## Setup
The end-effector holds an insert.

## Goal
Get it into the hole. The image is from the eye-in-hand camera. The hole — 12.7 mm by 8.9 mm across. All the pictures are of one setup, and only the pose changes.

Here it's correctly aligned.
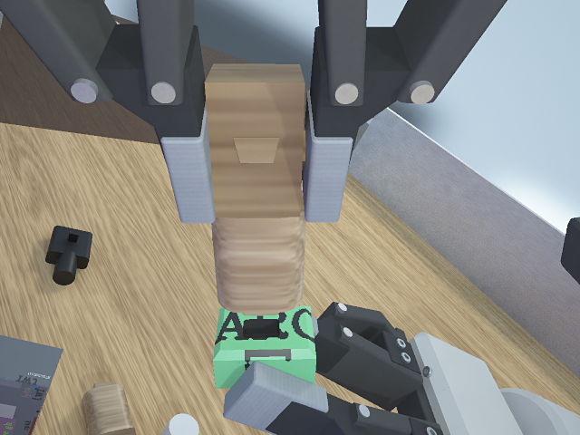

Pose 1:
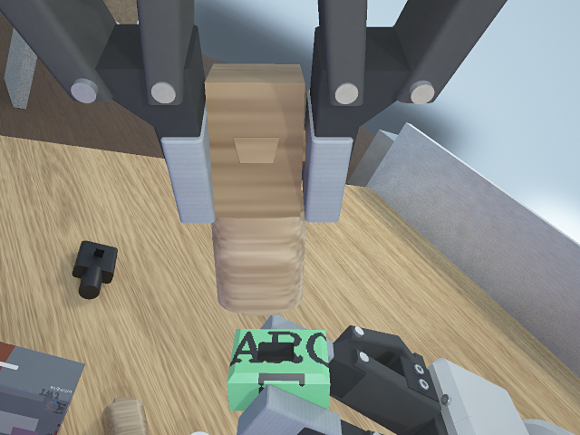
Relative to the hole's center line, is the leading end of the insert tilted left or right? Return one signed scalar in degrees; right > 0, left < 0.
-1
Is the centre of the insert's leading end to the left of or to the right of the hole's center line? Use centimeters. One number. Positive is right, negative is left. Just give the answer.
-0.5
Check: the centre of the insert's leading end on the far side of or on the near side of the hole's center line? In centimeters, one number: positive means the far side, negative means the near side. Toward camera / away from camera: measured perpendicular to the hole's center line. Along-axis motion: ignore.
0.3
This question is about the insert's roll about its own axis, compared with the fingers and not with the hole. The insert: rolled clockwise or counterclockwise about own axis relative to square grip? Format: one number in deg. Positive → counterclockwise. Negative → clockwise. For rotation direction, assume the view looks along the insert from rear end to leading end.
0
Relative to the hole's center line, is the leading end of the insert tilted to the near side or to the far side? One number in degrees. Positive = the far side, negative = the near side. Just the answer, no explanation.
2
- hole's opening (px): (275, 351)
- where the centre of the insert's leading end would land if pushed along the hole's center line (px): (262, 345)
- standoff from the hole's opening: 1.7 cm

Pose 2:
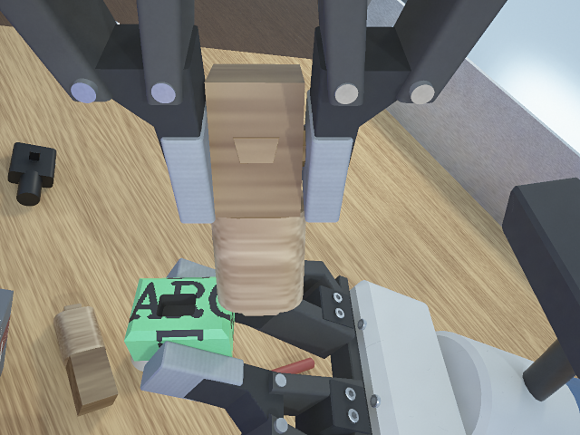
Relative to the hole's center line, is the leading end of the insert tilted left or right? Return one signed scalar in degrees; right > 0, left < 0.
-4
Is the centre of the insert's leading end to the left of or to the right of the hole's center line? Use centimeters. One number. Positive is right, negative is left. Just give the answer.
2.7
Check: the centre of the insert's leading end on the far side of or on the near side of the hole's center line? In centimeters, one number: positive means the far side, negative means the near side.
-0.9
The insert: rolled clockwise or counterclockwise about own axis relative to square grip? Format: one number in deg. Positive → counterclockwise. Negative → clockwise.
0
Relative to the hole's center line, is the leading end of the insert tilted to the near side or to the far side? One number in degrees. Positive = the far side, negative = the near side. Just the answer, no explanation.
-14
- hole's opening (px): (176, 304)
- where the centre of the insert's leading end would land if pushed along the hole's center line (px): (260, 309)
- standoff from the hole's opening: 0.2 cm

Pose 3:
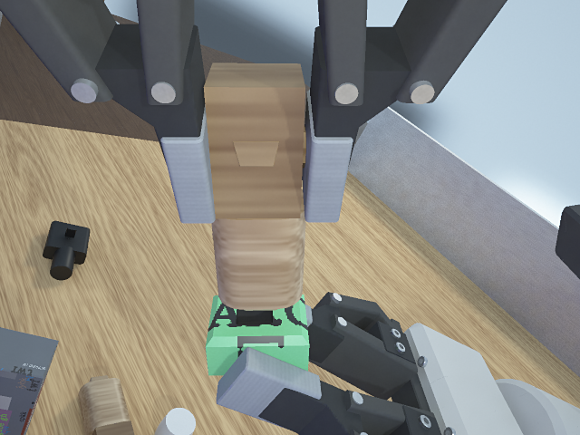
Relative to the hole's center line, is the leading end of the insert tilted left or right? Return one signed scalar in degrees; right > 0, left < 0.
0
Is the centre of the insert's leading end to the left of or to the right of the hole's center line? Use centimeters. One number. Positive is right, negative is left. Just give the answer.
0.2
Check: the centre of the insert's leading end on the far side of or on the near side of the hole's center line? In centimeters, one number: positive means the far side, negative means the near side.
0.0
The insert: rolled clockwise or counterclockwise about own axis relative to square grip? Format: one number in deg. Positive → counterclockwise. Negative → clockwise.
0
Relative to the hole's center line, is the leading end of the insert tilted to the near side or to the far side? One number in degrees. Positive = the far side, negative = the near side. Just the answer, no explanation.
3
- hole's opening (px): (254, 315)
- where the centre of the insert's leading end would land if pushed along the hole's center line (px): (261, 314)
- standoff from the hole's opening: 0.6 cm

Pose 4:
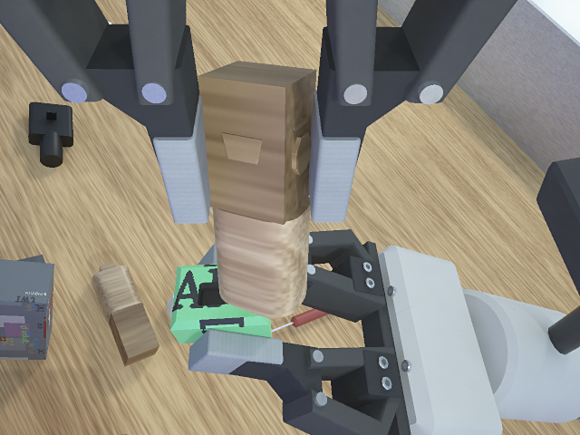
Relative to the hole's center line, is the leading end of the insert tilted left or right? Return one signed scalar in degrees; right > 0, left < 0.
-11
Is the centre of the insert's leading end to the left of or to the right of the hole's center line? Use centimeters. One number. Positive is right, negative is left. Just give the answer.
1.4
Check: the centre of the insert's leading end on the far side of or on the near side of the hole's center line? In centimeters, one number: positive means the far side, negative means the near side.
-1.3
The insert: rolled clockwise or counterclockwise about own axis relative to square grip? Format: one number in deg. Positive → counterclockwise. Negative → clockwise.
-26
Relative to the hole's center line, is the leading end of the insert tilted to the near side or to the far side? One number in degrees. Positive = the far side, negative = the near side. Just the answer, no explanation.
-22
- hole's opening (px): (216, 293)
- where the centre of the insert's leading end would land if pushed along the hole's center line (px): (264, 312)
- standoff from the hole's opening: 0.4 cm

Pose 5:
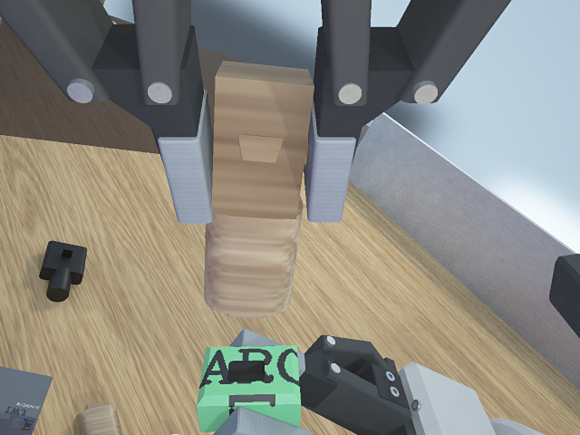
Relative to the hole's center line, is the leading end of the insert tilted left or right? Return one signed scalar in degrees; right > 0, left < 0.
-5
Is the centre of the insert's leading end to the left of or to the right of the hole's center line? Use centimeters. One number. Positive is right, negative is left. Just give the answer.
0.1
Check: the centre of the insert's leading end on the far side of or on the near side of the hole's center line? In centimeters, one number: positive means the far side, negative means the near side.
0.6
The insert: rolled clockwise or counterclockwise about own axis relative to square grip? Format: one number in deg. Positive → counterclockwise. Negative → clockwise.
0
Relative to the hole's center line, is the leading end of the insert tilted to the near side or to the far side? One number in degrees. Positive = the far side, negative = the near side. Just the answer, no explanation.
-1
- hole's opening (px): (246, 370)
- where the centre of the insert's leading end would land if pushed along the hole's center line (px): (248, 356)
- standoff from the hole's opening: 2.2 cm

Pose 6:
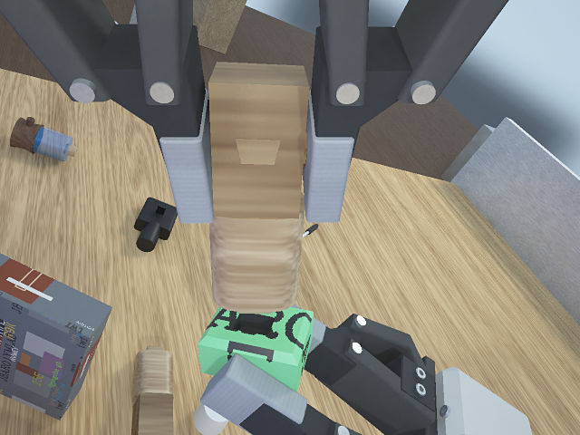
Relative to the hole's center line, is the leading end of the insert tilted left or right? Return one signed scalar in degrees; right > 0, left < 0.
-2
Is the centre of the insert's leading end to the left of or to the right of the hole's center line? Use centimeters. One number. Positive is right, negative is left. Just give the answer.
0.1
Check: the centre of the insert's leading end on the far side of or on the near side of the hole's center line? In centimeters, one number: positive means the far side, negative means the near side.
0.2
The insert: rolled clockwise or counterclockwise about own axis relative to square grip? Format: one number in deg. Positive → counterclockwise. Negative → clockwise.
0
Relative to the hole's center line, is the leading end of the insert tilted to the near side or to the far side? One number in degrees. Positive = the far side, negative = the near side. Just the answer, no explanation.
1
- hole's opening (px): (254, 323)
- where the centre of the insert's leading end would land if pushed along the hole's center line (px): (255, 318)
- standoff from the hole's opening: 0.6 cm

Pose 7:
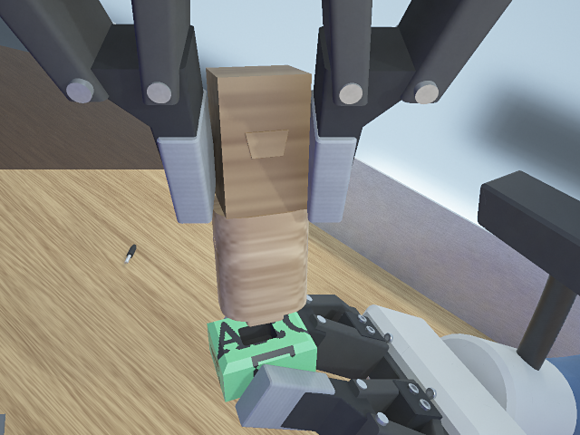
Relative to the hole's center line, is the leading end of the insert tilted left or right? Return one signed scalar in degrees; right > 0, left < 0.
0
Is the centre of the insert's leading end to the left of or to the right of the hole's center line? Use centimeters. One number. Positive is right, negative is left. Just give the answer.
0.2
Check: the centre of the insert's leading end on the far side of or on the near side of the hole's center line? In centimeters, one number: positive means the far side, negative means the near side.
-0.7
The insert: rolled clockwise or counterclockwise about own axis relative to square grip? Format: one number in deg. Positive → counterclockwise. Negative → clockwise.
15
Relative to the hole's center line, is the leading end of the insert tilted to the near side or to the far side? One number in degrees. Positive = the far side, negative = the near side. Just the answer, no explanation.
-6
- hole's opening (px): (257, 332)
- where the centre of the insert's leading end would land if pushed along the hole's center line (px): (263, 347)
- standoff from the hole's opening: 1.5 cm
